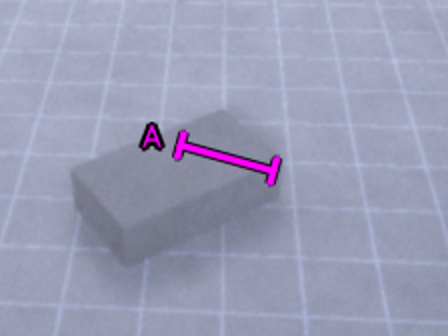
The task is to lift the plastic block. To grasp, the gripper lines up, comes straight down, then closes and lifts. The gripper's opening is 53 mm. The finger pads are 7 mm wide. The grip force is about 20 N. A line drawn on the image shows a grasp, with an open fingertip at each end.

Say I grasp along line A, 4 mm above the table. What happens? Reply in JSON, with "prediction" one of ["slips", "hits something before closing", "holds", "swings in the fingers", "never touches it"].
{"prediction": "slips"}
